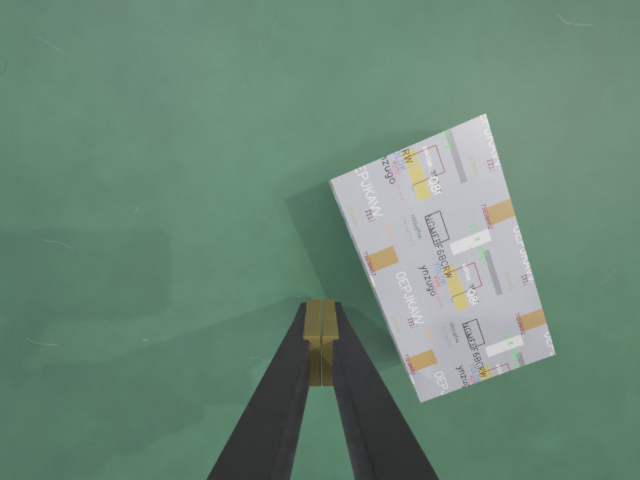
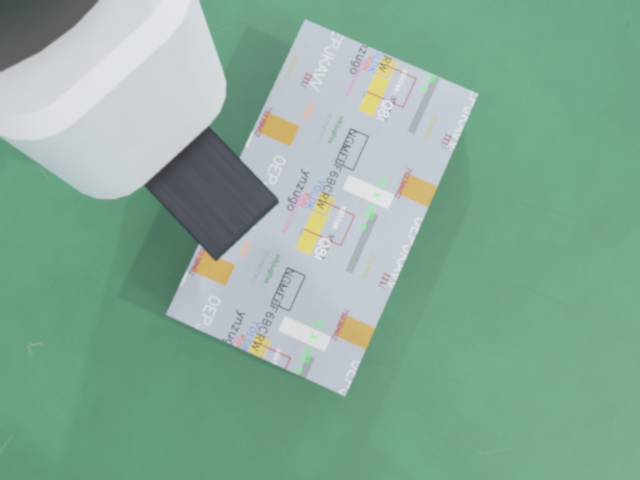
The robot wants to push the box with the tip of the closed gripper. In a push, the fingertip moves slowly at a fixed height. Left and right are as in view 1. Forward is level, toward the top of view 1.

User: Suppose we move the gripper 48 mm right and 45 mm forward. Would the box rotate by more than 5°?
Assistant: Yes.

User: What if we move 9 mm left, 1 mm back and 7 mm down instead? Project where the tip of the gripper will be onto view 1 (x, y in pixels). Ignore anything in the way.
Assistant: [302, 313]
